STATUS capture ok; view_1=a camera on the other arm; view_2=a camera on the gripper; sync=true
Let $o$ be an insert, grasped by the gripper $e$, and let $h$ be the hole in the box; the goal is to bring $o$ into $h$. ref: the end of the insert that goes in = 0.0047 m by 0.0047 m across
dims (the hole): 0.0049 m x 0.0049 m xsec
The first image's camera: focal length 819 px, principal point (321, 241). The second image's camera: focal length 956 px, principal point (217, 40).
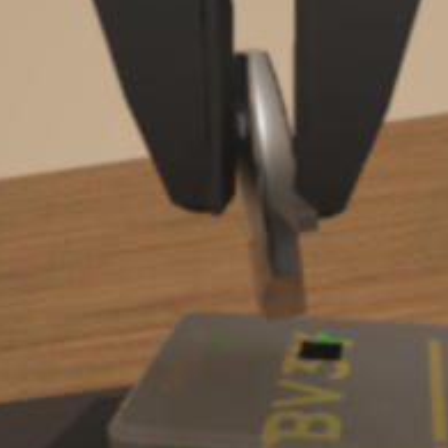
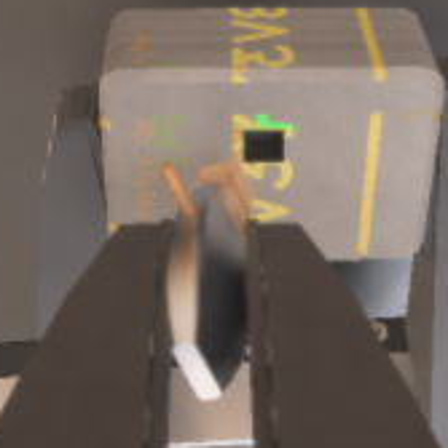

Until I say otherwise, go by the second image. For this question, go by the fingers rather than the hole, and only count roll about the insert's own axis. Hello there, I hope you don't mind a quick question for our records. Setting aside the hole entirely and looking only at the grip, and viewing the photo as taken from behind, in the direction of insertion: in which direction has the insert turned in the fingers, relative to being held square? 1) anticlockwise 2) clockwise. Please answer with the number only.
1
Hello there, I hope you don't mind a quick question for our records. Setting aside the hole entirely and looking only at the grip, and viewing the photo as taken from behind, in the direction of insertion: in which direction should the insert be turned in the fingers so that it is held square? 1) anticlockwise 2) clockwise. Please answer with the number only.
2
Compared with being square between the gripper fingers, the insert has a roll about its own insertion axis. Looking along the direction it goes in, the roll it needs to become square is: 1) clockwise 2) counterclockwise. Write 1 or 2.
1
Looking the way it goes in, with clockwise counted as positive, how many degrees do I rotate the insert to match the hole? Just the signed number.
+22
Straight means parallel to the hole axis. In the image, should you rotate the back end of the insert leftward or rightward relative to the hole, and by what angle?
Rightward, 6°
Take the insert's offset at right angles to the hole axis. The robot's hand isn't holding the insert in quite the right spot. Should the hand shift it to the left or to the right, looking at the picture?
It should shift it to the right.
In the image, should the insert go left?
No
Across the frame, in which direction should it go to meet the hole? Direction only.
right
